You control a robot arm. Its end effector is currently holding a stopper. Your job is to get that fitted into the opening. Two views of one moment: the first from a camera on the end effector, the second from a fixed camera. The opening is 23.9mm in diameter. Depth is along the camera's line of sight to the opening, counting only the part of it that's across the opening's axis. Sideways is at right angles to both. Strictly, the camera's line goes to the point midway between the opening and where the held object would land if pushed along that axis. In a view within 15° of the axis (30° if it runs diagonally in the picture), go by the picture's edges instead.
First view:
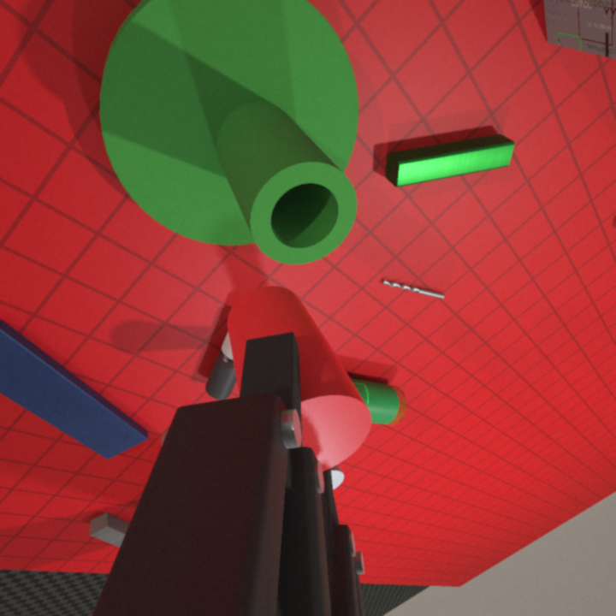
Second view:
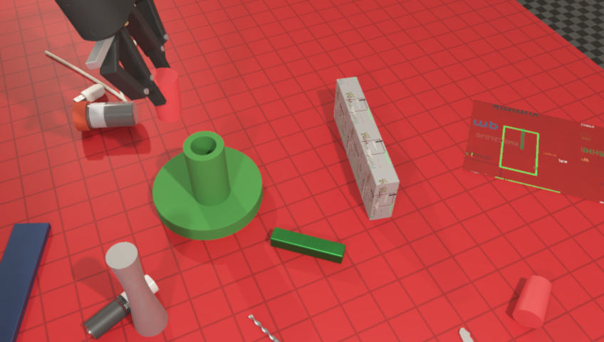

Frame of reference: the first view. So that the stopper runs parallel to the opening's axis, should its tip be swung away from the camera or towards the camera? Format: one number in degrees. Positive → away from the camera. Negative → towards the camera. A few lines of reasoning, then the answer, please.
Tip at [266, 318]
30 mm back along its center line: [298, 401]
If it were straight, that would be at [299, 405]
The difference has a component of 3.8 px towards the camera
At about 2.76 px/mm, that's 3.8 / 2.76 = 1.4 mm
Its back end leans asin(1.4 / 30) = 3° that way, so its tip points away from the camera
Final answer: -3

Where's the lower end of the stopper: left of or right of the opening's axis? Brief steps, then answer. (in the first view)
Tip at [266, 318], opening at [305, 217]
Gap along the axis ≈ 38.1 mm
Pushed straight in, it lands at [238, 246]
Its miss has a component of 72.7 px left
Scale that way ≈ 3.0 px/mm
Offset = 72.7 / 3.0 = 24.2 mm
Final answer: left
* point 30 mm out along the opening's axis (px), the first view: [337, 266]
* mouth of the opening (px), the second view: [203, 145]
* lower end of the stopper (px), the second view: [169, 114]
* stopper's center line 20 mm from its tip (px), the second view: [166, 96]
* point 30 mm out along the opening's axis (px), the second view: [199, 122]
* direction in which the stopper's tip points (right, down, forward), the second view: [-0.02, 0.68, 0.73]
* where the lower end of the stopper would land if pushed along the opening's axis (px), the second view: [177, 144]

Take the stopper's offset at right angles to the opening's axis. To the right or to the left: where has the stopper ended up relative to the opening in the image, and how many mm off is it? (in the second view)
To the left, 23.1 mm
